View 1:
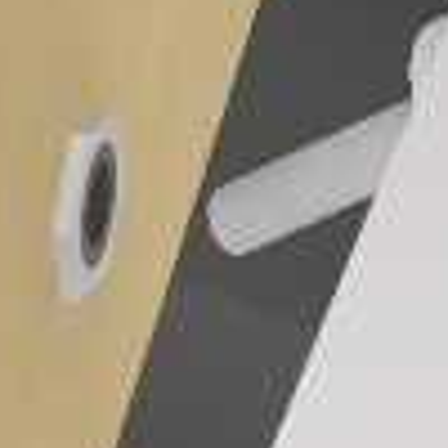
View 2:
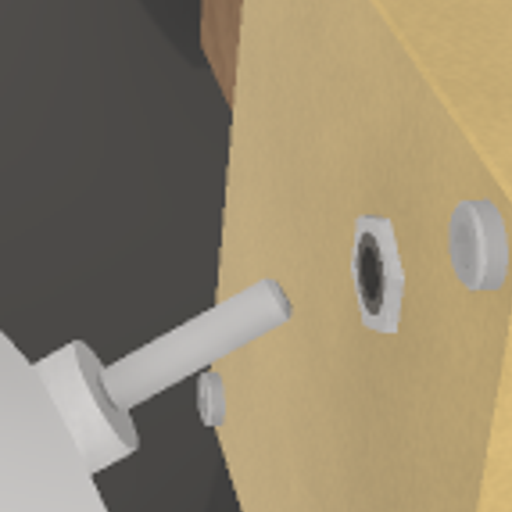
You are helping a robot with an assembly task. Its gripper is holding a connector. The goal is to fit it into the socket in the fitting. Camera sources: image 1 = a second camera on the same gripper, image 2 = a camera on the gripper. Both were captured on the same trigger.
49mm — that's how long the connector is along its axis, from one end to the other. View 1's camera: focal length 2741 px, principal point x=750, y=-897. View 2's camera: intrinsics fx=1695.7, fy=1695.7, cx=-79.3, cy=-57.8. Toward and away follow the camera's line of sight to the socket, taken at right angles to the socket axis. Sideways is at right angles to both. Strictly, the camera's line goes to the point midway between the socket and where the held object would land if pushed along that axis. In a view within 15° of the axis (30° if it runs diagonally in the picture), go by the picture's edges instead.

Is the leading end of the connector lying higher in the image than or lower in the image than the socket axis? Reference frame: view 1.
lower

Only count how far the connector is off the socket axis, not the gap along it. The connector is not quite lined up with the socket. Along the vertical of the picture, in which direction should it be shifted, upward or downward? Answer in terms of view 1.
Upward

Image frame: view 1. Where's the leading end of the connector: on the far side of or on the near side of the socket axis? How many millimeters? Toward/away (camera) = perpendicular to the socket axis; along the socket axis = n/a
near side, 1.7 mm

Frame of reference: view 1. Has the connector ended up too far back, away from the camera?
No

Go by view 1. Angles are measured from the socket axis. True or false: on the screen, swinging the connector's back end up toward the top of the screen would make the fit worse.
True

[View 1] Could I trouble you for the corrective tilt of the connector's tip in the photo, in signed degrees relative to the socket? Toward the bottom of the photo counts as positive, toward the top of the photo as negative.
-22°

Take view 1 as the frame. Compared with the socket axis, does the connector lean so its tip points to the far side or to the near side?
far side
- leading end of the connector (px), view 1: x=222, y=224
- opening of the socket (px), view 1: x=98, y=204
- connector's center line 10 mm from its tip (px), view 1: x=356, y=162
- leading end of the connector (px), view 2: x=283, y=295
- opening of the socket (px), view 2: x=370, y=273
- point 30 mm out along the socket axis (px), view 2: x=29, y=285
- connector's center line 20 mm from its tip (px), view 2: x=87, y=405
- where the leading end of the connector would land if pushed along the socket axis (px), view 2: x=375, y=291
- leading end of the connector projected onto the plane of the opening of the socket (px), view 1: x=89, y=217

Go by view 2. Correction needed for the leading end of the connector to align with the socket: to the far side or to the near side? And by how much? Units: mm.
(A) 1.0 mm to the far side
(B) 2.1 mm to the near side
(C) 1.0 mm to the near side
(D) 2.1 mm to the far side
A

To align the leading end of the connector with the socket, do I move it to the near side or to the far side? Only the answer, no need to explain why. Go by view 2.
far side

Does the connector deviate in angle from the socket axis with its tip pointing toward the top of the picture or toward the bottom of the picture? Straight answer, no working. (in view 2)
up

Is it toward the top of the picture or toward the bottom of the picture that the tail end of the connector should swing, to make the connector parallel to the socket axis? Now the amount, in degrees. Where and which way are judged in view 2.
up, 26 degrees
